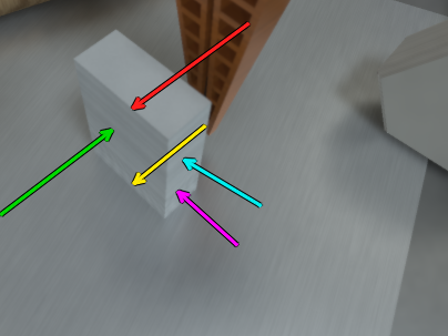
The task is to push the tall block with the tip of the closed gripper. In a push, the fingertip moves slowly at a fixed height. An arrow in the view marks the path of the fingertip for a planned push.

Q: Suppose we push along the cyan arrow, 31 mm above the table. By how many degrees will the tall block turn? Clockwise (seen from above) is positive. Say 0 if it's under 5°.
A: 0
